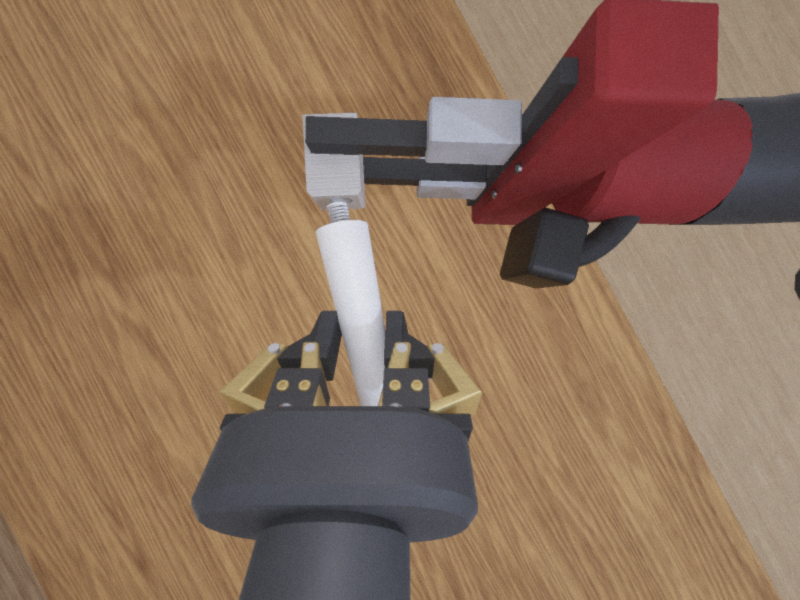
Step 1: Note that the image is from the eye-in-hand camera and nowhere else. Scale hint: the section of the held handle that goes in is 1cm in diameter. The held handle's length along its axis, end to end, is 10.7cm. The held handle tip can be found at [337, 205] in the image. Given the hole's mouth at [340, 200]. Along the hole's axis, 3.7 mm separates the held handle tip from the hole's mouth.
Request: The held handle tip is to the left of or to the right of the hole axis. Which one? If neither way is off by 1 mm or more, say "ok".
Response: left
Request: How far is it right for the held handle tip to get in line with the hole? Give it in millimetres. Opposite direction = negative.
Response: 2.0
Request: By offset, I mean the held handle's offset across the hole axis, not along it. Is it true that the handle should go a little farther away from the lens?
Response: Yes
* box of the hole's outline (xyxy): [329, 196, 352, 204]
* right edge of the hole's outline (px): [352, 200]
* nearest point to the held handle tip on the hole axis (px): [341, 208]
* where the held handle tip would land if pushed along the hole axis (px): [336, 197]
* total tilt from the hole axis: 9°
